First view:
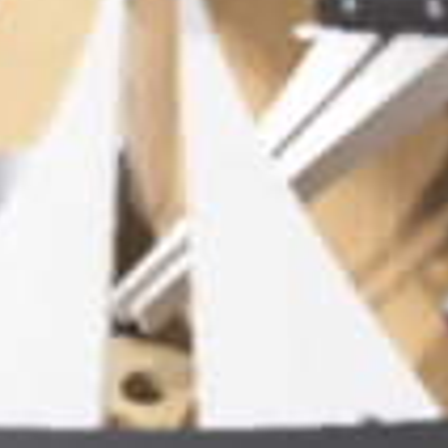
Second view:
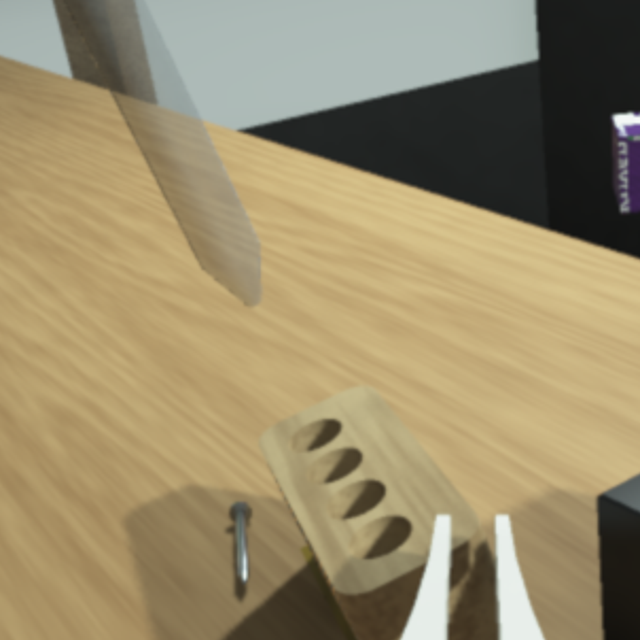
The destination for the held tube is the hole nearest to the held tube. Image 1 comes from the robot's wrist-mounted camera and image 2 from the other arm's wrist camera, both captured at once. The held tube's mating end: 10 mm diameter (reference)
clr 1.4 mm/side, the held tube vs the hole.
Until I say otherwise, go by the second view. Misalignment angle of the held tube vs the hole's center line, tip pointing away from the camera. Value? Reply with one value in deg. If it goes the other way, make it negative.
+1
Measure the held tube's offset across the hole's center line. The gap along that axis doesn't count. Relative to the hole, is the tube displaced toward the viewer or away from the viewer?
Toward the viewer
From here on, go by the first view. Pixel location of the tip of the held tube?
[152, 222]
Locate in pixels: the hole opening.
[145, 387]
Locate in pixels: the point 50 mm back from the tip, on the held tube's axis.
[152, 13]
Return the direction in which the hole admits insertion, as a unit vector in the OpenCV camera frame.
[0.03, 0.91, 0.41]
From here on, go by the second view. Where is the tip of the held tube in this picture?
[254, 303]
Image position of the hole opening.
[380, 536]
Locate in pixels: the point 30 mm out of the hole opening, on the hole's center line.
[320, 403]
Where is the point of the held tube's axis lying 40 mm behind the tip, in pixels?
[133, 59]
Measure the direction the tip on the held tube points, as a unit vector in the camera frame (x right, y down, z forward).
[0.32, 0.75, 0.58]
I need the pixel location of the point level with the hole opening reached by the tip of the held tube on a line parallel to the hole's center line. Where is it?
[367, 547]
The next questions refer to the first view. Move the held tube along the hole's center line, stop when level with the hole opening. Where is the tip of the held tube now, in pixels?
[159, 387]
